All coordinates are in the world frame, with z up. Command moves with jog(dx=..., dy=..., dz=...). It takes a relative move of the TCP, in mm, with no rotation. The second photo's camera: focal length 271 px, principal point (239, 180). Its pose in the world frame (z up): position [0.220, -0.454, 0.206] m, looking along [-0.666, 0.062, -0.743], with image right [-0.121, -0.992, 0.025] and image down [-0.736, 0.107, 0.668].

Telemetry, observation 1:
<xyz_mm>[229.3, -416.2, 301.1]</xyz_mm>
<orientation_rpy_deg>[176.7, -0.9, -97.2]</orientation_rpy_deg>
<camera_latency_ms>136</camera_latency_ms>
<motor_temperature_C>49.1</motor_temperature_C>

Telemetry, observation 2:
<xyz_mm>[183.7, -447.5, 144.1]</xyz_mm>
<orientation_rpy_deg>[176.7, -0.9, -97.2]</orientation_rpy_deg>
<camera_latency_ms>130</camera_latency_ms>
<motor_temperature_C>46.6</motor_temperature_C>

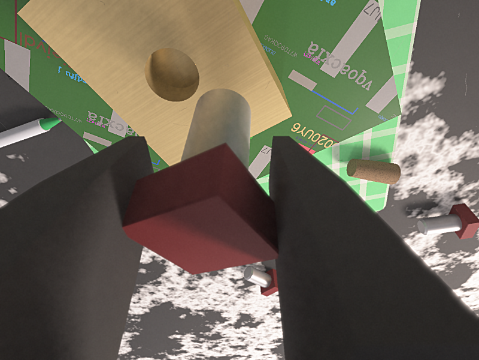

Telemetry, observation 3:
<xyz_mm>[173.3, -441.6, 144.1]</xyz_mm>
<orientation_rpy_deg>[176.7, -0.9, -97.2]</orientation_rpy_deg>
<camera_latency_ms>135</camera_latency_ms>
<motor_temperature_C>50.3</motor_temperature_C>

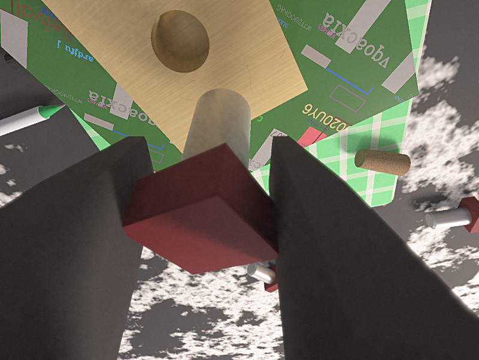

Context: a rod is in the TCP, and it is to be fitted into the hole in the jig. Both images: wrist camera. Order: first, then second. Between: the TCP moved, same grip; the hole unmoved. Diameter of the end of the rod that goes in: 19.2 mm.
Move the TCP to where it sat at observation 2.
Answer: jog(dx=10.4, dy=-5.9, dz=0.0)
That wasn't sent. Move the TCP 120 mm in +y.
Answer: jog(dx=0.0, dy=120.0, dz=0.0)
